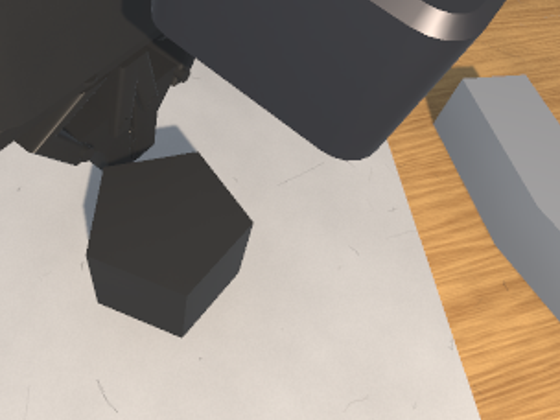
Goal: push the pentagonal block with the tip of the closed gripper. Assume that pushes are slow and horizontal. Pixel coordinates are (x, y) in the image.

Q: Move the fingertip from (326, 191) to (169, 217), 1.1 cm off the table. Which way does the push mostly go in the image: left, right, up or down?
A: left

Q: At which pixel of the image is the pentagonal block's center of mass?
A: (165, 242)

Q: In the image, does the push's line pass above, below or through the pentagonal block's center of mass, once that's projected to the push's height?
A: Above it

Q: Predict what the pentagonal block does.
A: It slides, and turns counterclockwise by about 20° (seen from above).
